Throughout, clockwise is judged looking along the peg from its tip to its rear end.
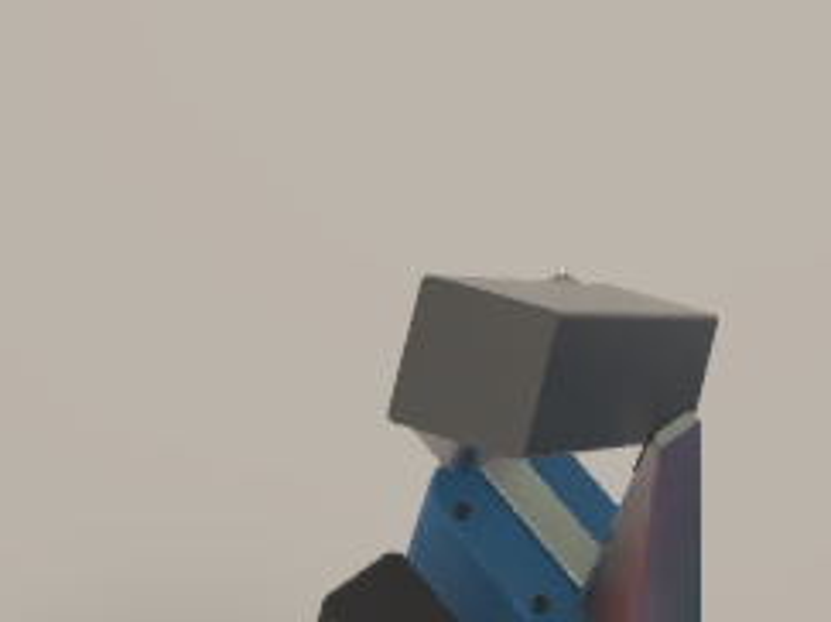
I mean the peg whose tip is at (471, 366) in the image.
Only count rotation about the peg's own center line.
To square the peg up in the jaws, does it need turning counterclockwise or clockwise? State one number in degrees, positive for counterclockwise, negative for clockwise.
-30.8

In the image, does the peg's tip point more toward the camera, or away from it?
Toward

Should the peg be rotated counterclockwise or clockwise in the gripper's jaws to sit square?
Clockwise
